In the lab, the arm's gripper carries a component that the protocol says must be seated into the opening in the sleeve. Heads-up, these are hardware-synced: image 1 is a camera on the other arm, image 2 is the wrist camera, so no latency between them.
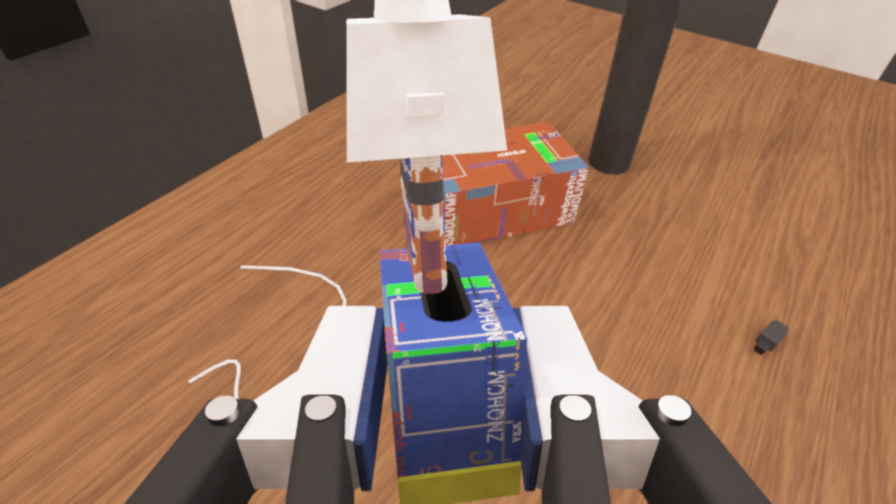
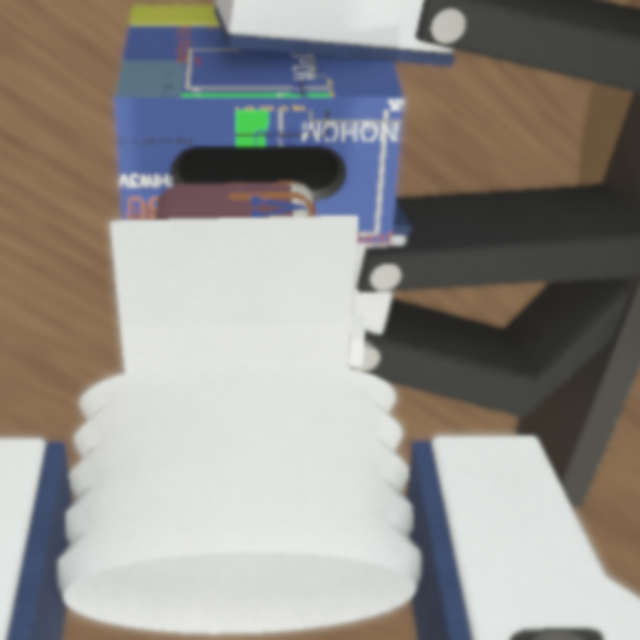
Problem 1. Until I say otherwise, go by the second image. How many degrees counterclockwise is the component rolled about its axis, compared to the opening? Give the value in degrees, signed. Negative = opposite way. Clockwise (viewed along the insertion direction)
1
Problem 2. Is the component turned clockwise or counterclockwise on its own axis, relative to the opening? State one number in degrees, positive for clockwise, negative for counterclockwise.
-1
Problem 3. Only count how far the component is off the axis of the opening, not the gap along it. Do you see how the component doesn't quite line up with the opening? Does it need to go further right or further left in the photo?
It needs to go further right.
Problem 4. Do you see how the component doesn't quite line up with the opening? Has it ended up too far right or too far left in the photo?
It's ended up too far left.
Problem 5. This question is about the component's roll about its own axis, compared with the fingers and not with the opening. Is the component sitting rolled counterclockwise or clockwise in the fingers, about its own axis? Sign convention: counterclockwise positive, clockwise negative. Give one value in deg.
1
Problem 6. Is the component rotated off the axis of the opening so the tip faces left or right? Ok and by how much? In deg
0°
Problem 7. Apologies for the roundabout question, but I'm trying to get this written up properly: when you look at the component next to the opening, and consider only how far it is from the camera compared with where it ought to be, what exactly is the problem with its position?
It's too far from the camera
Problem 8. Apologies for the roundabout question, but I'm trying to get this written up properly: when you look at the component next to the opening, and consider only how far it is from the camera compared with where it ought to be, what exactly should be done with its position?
Move it closer to the camera
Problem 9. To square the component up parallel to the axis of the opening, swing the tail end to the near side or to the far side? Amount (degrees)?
near side, 1°
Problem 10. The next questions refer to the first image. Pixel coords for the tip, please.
(425, 267)
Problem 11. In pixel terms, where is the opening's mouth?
(441, 287)
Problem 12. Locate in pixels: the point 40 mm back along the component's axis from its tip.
(411, 32)
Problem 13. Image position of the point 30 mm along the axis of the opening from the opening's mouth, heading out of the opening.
(436, 121)
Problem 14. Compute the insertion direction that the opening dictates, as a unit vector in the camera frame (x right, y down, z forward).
[0.02, 0.91, 0.42]
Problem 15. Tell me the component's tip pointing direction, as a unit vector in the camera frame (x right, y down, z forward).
[0.03, 0.90, 0.43]
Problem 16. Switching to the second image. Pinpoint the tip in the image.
(235, 201)
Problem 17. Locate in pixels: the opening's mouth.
(258, 173)
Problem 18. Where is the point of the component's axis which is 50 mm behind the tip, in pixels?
(238, 453)
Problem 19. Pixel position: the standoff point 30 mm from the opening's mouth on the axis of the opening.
(262, 297)
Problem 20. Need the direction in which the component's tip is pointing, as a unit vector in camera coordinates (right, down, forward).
[-0.02, -0.60, 0.80]
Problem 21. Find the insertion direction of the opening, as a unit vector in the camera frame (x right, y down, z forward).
[-0.02, -0.59, 0.81]
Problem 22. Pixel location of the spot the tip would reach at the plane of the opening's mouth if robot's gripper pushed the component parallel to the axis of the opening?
(235, 190)
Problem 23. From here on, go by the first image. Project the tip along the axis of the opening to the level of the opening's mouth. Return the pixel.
(425, 281)
